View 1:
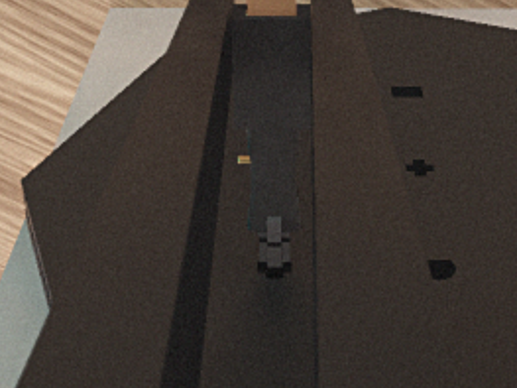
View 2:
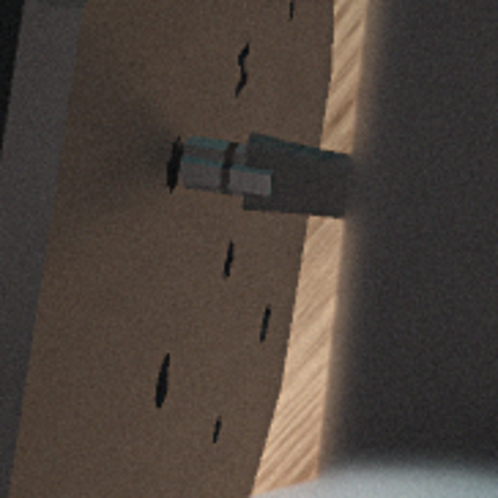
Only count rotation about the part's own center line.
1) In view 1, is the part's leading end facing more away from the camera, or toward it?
away
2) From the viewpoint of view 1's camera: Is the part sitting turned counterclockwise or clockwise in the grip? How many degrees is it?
counterclockwise, 0.1°
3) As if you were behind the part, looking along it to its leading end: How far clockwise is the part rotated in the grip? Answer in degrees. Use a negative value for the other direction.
-0.1
